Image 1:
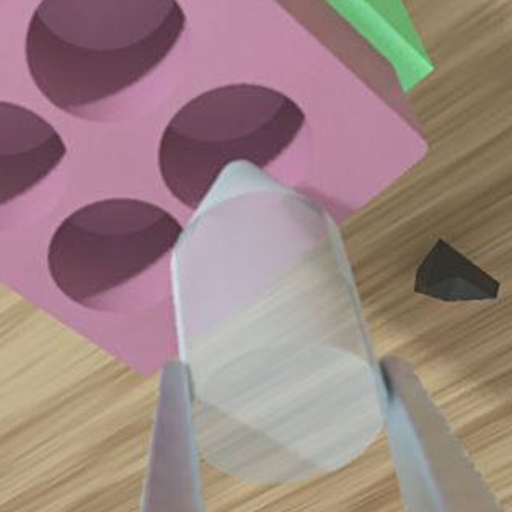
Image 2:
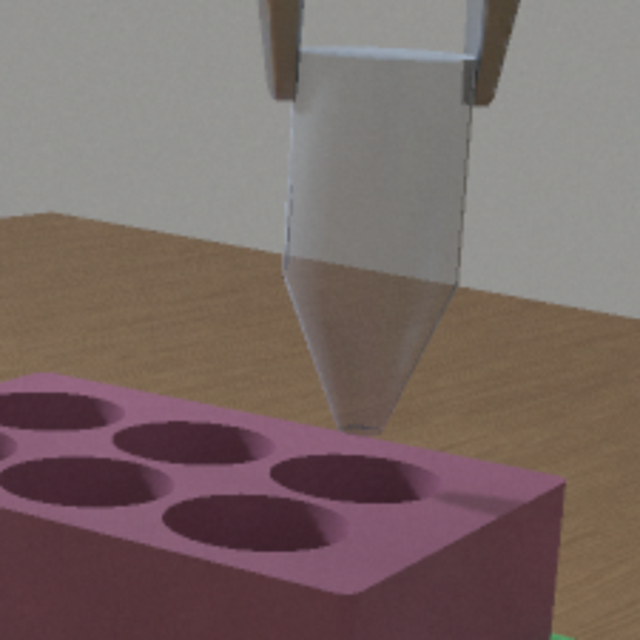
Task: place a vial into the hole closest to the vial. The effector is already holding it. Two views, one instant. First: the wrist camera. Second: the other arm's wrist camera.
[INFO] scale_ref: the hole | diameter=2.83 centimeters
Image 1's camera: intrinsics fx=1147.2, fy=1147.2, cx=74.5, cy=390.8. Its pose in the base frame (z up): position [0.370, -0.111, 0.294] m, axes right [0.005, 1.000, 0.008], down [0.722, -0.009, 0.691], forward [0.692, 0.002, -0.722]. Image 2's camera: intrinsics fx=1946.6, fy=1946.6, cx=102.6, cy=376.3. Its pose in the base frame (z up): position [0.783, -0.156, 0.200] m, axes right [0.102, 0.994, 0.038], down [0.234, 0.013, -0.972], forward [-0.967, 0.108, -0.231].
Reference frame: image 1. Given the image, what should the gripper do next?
It's lined up and straight, so push it straight in.
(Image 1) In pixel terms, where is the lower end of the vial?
(240, 177)
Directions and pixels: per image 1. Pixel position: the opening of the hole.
(235, 153)
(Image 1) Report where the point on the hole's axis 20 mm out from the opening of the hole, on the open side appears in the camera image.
(247, 216)
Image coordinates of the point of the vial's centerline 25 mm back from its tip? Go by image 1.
(256, 262)
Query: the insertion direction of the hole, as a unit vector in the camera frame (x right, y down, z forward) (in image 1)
[-0.01, -0.69, 0.72]
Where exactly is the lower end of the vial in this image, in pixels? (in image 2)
(359, 430)
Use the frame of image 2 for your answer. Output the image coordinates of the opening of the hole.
(356, 477)
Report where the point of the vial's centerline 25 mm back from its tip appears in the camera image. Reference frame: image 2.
(370, 278)
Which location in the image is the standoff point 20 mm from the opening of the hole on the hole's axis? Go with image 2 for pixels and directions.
(364, 358)
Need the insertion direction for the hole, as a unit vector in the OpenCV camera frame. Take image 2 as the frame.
[-0.04, 0.97, 0.23]
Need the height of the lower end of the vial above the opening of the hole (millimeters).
7.9
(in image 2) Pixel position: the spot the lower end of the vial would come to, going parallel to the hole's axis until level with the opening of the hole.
(356, 477)
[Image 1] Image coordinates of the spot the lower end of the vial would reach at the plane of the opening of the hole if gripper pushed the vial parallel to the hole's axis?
(235, 153)
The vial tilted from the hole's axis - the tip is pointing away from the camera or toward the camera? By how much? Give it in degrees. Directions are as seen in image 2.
0°
